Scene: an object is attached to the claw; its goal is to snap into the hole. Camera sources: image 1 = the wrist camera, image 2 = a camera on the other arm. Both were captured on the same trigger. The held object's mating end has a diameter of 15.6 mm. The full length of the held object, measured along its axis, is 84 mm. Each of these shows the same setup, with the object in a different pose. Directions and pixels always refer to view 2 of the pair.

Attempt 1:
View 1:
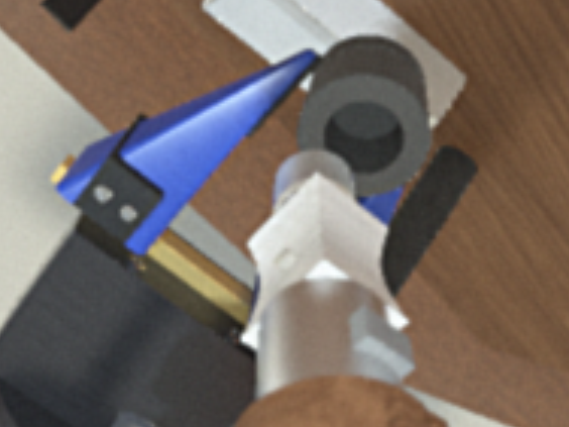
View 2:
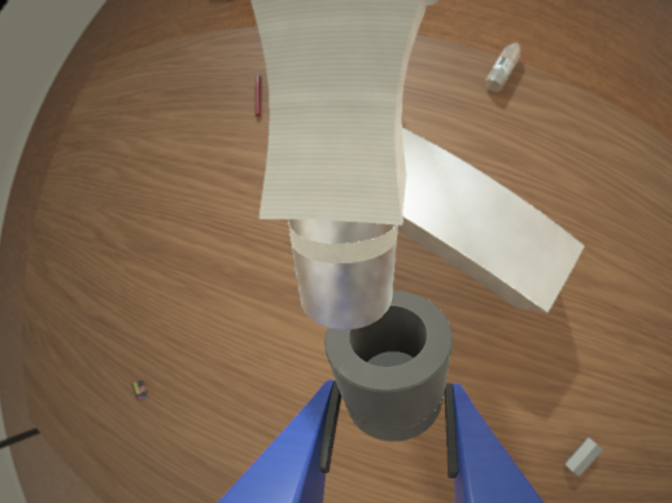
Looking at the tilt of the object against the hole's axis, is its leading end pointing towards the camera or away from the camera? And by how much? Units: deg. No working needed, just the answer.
towards, 4 degrees

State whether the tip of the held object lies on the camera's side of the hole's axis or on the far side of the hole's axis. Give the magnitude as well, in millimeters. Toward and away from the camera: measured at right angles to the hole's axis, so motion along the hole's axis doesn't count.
camera's side, 6 mm

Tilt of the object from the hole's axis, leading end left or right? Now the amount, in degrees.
left, 6 degrees

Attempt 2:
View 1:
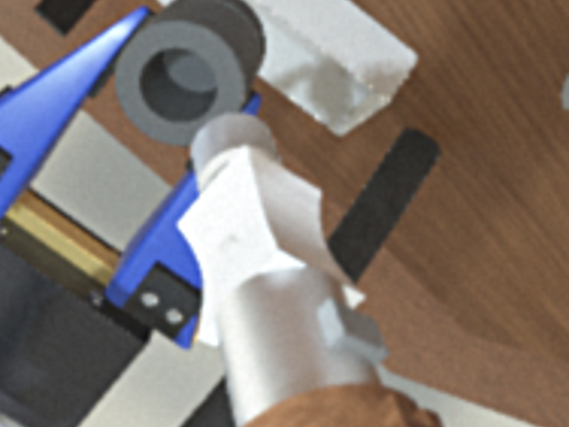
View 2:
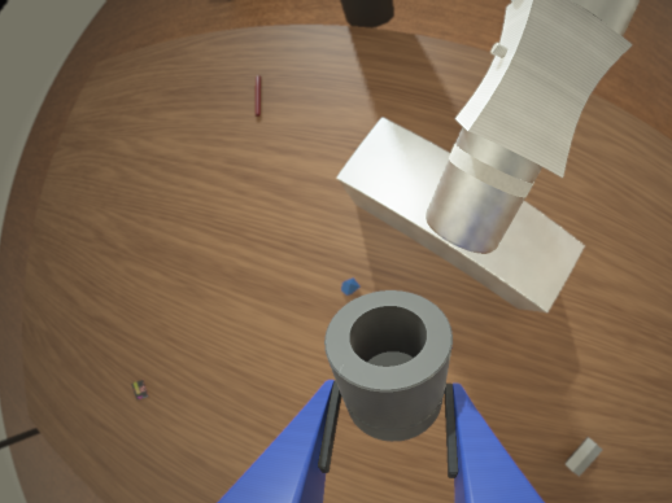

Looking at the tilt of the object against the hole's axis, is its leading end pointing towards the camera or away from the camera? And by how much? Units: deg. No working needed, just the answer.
towards, 7 degrees

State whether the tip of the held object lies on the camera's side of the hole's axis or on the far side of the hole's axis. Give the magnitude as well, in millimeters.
far side, 8 mm

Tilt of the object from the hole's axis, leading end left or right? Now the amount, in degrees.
left, 20 degrees
